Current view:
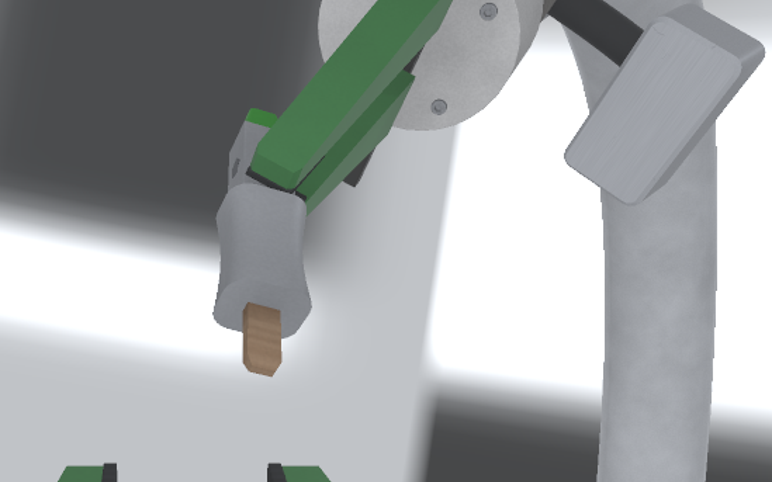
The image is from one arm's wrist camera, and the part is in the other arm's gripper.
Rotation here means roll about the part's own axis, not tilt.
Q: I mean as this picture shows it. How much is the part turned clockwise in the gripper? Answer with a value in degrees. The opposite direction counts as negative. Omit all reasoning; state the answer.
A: +5
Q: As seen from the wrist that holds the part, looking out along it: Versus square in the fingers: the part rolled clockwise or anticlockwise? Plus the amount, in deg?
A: 5 degrees anticlockwise
